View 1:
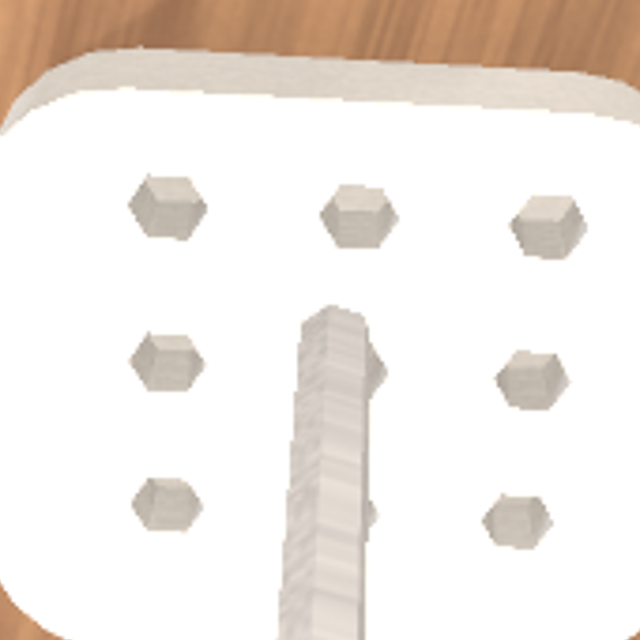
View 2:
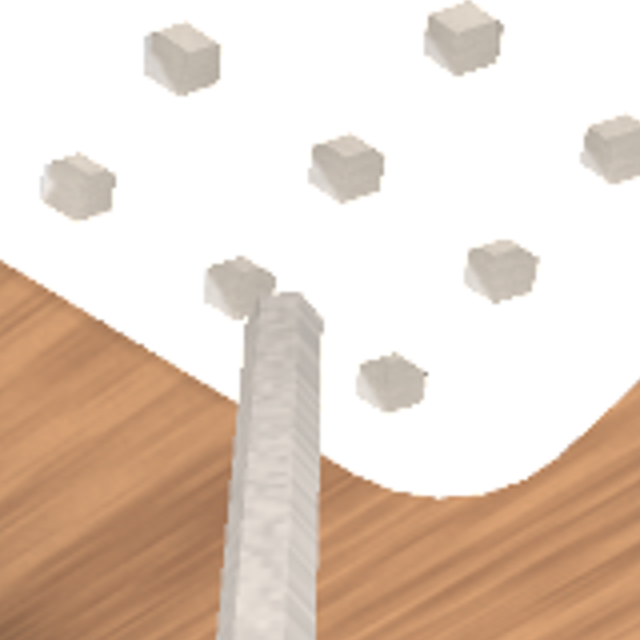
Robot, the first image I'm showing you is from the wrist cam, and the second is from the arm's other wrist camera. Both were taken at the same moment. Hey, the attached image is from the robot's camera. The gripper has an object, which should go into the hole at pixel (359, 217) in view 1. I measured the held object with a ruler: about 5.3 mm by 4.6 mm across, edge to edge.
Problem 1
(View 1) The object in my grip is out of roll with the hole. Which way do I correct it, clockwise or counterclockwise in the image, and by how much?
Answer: Counterclockwise, by 18°.
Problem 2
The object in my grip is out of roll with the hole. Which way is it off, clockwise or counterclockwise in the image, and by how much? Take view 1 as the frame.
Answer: Clockwise, by 18°.
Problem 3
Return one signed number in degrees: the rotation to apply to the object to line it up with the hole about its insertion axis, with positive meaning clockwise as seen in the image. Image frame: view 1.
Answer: -18
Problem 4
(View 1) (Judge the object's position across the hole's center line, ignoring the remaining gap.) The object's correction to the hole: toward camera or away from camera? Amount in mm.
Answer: Toward camera, 4.9 mm.
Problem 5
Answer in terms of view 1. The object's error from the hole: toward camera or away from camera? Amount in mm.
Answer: Away from camera, 4.9 mm.
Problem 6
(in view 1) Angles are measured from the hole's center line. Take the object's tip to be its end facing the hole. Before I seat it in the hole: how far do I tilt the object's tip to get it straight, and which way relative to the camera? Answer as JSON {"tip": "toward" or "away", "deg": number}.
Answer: {"tip": "away", "deg": 5}
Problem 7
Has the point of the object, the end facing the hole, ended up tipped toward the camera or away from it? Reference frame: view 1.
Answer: Toward the camera
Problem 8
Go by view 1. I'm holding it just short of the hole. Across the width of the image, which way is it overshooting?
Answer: To the left.
